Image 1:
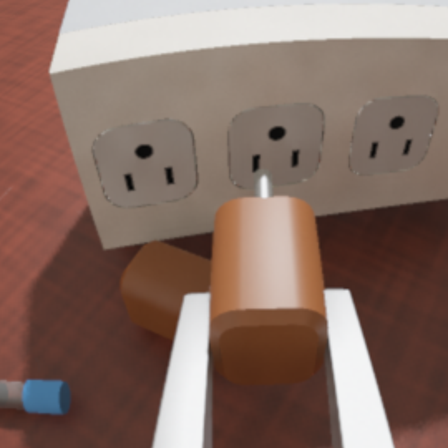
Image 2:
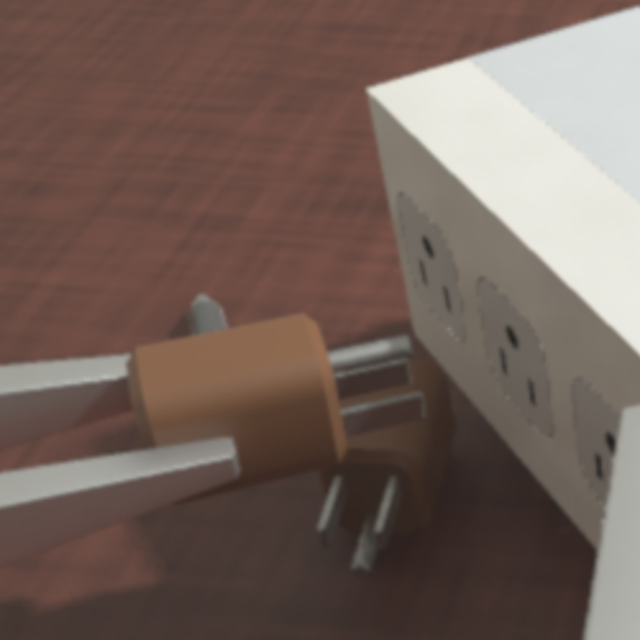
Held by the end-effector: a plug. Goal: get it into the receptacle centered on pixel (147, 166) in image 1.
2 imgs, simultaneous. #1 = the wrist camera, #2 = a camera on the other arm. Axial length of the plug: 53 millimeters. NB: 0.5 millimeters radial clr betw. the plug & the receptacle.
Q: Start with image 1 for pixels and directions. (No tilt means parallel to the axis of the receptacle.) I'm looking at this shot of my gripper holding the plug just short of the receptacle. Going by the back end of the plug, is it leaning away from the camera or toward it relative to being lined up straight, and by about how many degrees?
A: Toward the camera, 4°
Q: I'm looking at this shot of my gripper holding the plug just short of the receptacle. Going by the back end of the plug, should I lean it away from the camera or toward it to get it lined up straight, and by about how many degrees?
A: Away from the camera, 4°
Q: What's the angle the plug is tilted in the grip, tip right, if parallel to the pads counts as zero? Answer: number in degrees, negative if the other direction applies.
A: 0
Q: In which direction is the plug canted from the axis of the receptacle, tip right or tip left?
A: Right
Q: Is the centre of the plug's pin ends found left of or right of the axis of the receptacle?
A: Right
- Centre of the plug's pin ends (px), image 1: (263, 191)
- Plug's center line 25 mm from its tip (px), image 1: (265, 257)
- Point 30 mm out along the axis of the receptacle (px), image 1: (153, 239)
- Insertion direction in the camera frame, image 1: [-0.22, -0.78, 0.58]
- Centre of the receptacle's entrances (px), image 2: (431, 268)
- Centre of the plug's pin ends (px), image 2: (413, 368)
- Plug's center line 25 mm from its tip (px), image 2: (291, 396)
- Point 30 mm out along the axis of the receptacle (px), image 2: (308, 314)
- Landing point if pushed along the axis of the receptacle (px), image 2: (495, 334)
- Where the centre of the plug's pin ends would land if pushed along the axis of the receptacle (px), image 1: (249, 149)
